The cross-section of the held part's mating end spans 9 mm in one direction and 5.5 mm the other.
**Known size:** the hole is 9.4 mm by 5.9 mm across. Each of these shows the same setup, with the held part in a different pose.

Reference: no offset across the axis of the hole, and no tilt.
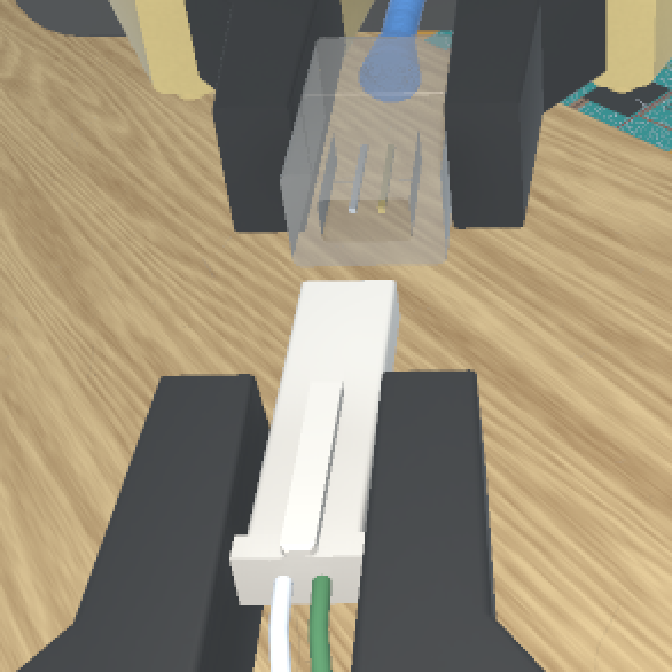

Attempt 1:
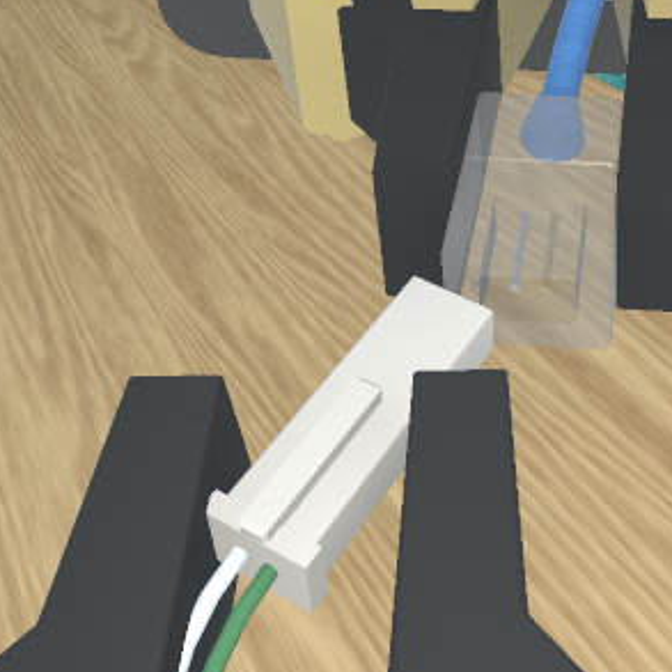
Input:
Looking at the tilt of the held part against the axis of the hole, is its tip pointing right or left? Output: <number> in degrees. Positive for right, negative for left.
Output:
23
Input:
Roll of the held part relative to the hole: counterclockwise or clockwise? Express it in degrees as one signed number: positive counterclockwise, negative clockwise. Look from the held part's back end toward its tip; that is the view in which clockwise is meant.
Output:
-2
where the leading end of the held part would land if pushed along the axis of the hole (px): [457, 293]
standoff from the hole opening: 2.2 mm

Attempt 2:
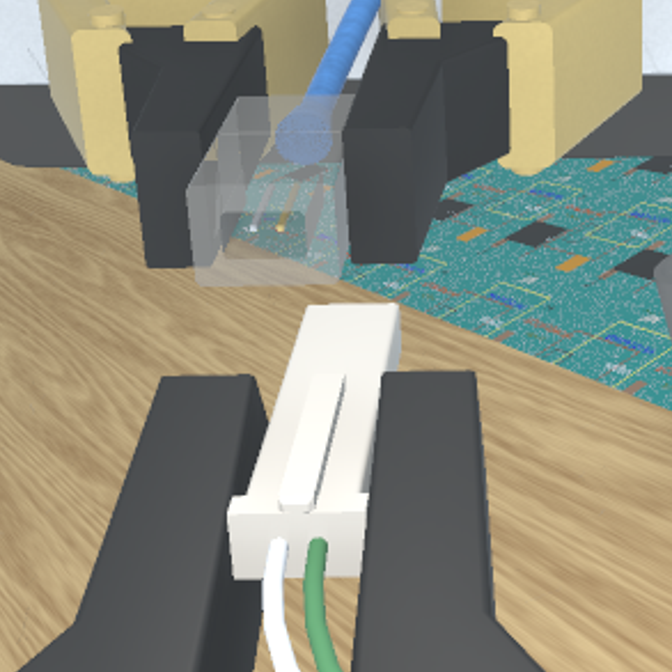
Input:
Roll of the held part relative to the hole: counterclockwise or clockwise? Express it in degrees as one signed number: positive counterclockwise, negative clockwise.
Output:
0
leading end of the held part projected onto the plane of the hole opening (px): [380, 225]
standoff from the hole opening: 19.5 mm

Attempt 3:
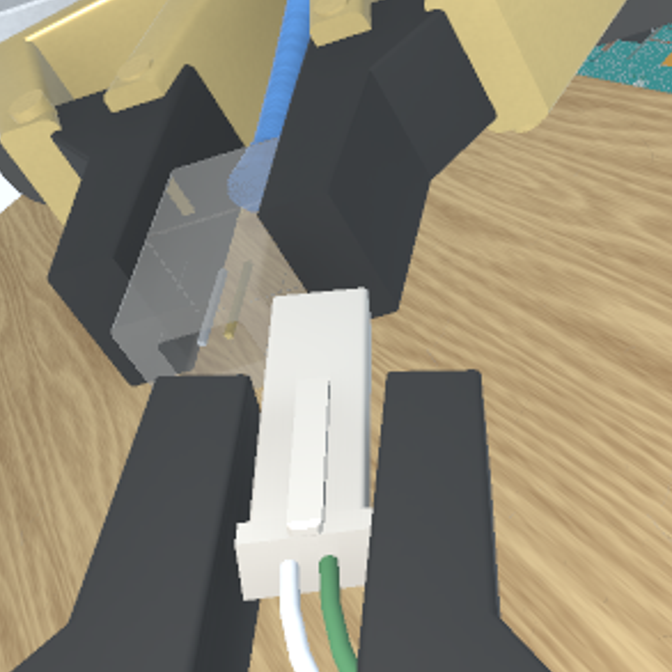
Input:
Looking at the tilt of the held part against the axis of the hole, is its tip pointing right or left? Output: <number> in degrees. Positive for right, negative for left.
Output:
-5
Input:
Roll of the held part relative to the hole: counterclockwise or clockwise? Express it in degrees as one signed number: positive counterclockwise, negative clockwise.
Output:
-20
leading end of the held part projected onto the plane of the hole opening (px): [324, 305]
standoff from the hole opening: 0.9 mm
